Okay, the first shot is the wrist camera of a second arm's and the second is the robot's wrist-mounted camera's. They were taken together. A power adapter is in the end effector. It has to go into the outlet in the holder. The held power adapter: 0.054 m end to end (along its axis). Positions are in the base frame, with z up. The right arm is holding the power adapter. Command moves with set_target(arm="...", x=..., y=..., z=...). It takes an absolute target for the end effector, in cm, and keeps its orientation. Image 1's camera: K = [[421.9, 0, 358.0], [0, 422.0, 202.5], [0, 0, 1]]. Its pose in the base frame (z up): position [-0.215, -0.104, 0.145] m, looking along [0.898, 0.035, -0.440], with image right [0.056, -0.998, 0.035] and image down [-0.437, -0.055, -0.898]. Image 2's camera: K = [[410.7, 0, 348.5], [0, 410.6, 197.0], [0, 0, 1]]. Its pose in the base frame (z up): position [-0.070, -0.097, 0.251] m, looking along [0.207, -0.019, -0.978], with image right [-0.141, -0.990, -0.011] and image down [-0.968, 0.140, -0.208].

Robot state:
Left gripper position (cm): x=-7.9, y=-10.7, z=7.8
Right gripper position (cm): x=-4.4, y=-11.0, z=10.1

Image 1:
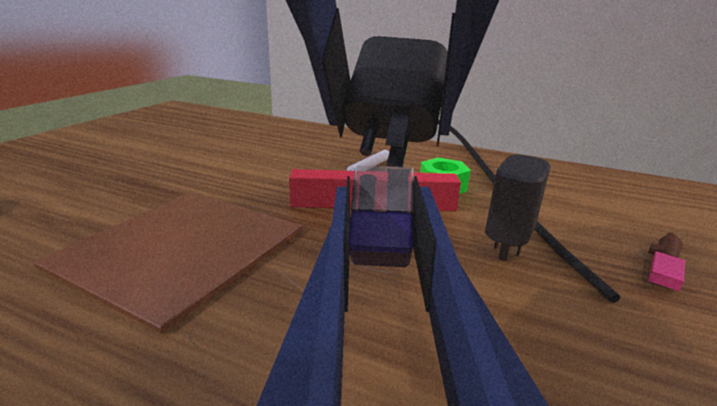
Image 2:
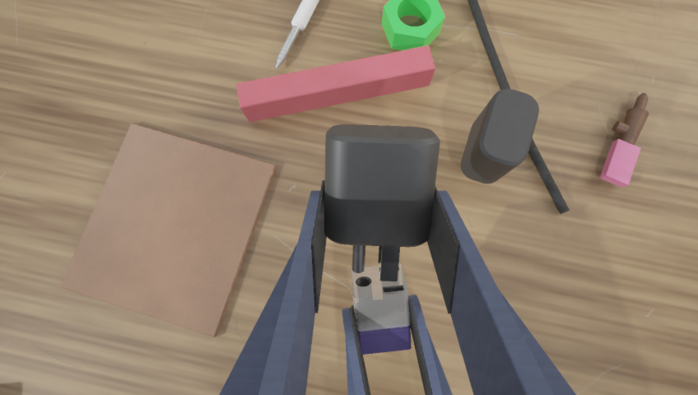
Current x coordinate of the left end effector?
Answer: -7.9 cm
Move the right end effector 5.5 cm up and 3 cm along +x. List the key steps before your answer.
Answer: Now at x=-4.4, y=-11.0, z=10.1
Move by x=3.0, y=0.0, z=5.5
x: -4.4 + 3.0 = -1.4
y: -11.0 + 0.0 = -11.0
z: 10.1 + 5.5 = 15.6
=> set_target(arm="right", x=-1.4, y=-11.0, z=15.6)
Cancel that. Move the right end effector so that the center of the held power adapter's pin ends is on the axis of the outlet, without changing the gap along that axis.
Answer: set_target(arm="right", x=-4.1, y=-11.2, z=9.8)
